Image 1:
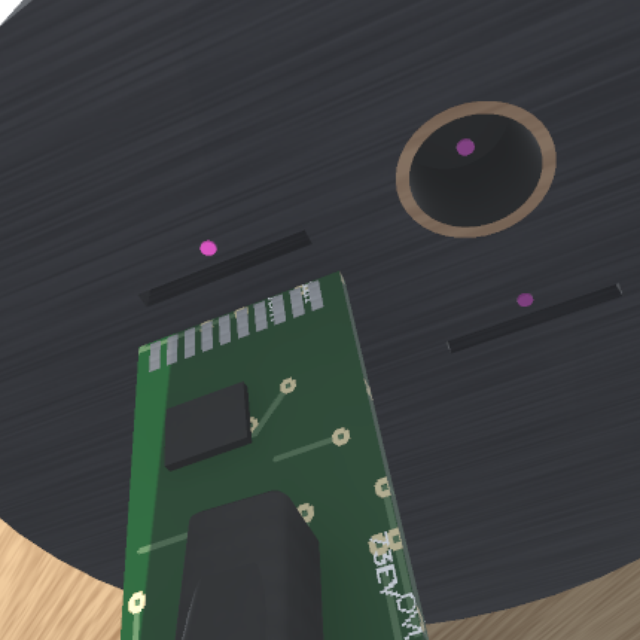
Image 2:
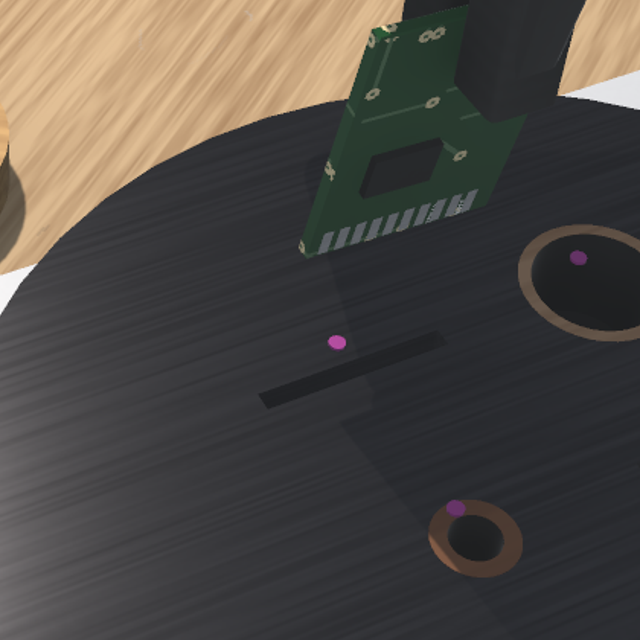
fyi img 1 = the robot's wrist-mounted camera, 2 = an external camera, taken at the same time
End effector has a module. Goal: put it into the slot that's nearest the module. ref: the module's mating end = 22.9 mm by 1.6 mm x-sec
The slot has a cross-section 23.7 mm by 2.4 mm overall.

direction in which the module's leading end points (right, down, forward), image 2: [-0.11, 0.56, 0.82]
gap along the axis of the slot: 15.9 mm
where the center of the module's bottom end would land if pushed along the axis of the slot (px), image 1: (244,224)
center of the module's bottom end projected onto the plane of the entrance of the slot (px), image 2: (372,323)
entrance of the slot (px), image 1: (223,269)
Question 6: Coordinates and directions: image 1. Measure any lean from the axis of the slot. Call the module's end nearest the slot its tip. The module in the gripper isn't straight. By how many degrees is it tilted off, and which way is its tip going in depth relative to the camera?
6°, tip toward the camera
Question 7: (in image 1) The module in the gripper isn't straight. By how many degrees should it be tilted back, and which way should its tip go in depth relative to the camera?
6°, tip away from the camera
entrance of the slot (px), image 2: (354,368)
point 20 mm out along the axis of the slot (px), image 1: (213,390)
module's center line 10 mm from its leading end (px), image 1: (246,393)
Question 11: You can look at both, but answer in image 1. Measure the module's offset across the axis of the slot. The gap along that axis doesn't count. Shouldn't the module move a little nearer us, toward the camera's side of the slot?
No
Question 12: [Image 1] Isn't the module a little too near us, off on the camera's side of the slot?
Yes
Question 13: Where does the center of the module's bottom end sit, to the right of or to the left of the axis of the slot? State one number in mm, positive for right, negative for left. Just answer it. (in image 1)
2.2
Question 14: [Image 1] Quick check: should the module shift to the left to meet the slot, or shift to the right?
It should shift to the left.
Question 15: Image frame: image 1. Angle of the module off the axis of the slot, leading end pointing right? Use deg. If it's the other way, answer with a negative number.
-5
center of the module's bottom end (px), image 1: (239,313)
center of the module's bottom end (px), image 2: (393,227)
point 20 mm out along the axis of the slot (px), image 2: (379,247)
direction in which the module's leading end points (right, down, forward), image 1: [-0.10, -0.59, 0.80]
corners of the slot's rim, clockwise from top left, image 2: (257,394), (437,329), (448,344), (267,409)
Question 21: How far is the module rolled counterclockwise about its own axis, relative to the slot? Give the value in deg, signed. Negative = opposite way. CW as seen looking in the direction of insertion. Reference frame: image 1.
-1
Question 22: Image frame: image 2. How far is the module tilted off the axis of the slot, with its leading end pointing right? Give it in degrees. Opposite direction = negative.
-6
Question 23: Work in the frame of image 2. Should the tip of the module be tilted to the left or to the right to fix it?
The tip should be tilted to the right.
